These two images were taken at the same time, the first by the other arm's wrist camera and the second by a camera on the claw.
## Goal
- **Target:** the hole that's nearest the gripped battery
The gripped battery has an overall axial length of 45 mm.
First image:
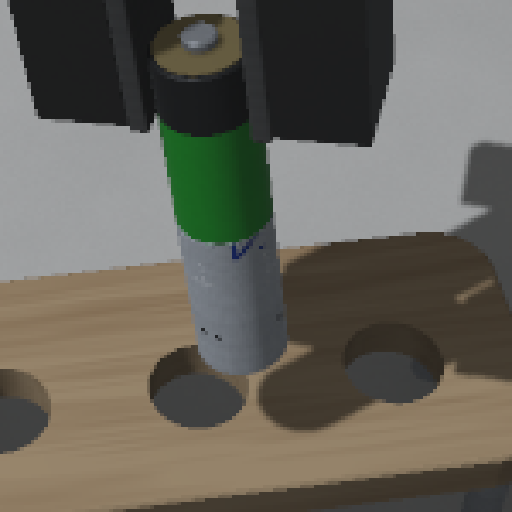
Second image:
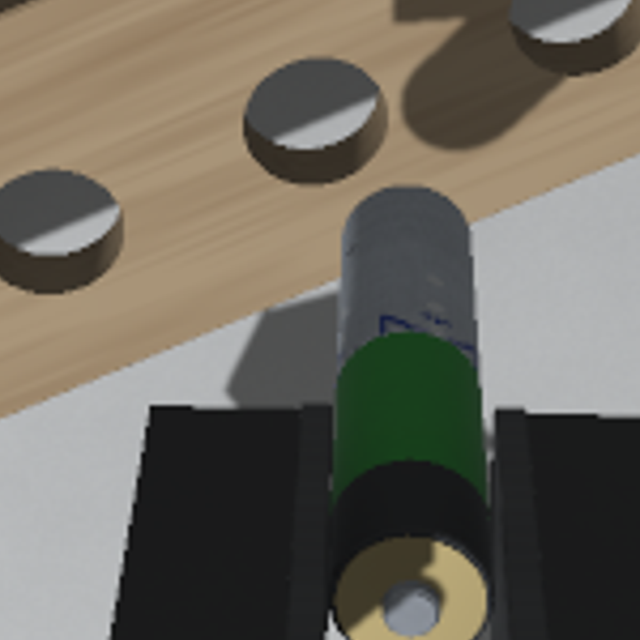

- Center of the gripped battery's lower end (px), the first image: (242, 342)
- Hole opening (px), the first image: (198, 385)
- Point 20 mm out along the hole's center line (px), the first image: (198, 286)
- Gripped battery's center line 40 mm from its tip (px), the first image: (204, 75)
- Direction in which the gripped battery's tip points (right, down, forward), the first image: [0.15, 0.72, 0.68]
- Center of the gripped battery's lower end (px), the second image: (406, 239)
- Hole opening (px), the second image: (315, 122)
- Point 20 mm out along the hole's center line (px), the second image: (340, 251)
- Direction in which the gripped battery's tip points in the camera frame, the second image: [0.00, -0.32, 0.95]
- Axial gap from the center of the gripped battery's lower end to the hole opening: 15 mm
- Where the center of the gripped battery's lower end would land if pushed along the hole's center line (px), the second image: (383, 146)
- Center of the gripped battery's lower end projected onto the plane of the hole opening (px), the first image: (240, 413)
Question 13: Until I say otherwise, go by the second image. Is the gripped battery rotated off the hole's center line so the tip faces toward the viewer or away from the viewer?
Away
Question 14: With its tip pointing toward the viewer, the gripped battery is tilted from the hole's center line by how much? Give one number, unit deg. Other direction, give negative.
-4.1
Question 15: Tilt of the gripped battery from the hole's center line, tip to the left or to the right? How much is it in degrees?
Right, 6.8 deg
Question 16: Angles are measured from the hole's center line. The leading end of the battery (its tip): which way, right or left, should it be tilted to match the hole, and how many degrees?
Left, 6.8°
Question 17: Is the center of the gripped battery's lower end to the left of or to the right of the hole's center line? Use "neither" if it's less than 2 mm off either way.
Right
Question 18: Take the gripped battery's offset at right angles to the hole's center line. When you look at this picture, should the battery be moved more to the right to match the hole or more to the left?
left
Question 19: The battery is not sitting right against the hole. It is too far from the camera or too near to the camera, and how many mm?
Too far from the camera, by 4 mm.
